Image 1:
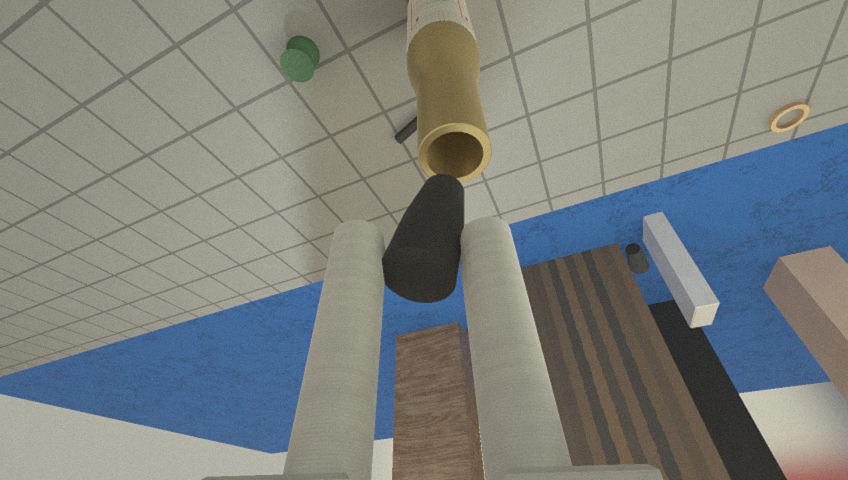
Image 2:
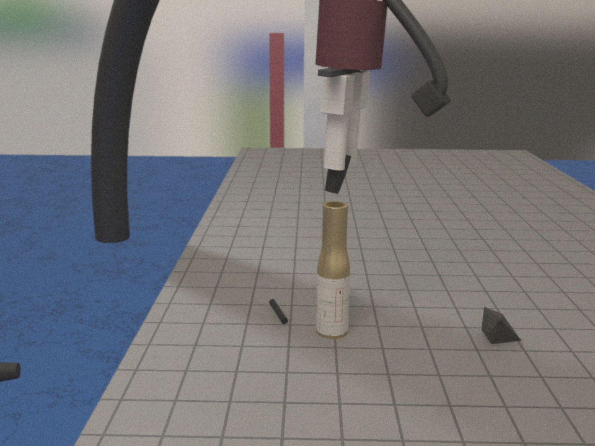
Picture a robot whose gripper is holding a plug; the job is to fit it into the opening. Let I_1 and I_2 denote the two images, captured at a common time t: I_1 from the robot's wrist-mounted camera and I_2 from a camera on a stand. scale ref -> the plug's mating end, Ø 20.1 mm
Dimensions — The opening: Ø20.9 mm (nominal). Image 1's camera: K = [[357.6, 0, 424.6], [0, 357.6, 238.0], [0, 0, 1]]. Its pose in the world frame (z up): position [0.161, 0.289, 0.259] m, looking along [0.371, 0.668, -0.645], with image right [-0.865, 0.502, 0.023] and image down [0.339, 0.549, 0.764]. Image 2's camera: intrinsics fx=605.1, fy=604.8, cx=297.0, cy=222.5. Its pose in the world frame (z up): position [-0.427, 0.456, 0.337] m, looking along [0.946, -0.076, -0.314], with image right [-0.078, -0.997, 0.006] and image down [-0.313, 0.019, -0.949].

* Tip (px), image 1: (443,192)
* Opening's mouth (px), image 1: (454,156)
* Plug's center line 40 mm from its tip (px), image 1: (418,271)
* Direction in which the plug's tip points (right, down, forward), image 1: [0.21, -0.63, 0.75]
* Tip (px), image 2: (331,191)
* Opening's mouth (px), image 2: (335,204)
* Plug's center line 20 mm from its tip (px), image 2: (336,173)
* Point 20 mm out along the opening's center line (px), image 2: (335,186)
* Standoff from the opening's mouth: 12.1 mm
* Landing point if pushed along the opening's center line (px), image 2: (331,202)
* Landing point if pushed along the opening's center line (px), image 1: (441,170)
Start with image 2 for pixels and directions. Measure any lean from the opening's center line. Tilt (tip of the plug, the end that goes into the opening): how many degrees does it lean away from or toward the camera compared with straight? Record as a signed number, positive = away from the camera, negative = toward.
-9°
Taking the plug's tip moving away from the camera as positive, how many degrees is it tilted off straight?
-9°
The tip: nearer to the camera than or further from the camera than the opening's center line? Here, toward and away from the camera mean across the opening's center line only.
Further
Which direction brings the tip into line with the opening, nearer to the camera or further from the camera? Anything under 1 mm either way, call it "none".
Nearer
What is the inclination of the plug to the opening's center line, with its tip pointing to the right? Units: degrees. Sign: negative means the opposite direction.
-14
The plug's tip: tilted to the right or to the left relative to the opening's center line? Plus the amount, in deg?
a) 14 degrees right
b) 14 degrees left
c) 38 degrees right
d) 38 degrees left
b
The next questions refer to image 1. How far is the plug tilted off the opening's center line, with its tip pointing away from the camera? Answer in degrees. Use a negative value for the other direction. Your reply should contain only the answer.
11
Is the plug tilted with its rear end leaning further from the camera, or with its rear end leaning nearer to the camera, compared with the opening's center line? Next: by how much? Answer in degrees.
Nearer, 11 degrees
